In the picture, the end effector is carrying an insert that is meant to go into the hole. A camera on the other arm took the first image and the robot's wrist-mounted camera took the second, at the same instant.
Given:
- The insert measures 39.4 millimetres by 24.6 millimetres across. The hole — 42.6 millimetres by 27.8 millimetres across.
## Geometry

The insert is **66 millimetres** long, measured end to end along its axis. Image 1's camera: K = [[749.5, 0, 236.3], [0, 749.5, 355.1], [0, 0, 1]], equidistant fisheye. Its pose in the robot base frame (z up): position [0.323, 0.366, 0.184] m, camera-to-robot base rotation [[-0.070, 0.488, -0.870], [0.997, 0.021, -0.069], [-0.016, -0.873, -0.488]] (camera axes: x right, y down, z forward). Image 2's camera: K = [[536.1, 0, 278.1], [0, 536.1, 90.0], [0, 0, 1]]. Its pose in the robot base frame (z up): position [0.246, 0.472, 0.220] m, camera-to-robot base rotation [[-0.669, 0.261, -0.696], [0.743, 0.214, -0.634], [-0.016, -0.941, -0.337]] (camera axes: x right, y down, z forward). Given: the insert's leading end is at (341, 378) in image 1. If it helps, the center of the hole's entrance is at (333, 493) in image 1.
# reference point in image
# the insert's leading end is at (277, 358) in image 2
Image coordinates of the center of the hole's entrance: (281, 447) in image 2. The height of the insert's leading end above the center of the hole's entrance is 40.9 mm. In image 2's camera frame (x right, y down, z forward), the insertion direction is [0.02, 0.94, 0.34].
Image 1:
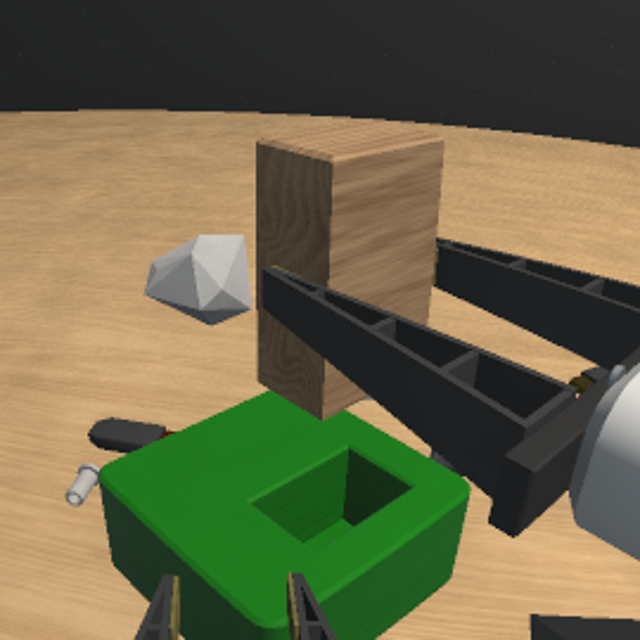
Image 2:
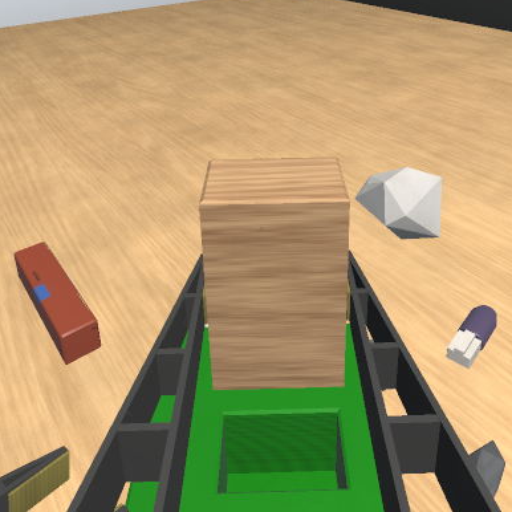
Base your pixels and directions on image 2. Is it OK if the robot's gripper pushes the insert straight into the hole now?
Yes. It's lined up and straight, so slide it straight in.
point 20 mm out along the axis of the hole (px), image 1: (337, 439)
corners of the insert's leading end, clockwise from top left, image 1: (263, 385), (357, 342), (416, 371), (321, 421)
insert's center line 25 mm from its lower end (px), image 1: (346, 294)
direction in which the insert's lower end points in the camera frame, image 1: [0.02, 0.87, 0.49]
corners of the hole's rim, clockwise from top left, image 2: (223, 413), (337, 410), (347, 486), (217, 490)
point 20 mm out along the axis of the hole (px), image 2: (280, 405)
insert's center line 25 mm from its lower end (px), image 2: (276, 295)
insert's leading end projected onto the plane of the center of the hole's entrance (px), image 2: (279, 449)
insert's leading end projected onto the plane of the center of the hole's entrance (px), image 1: (333, 494)
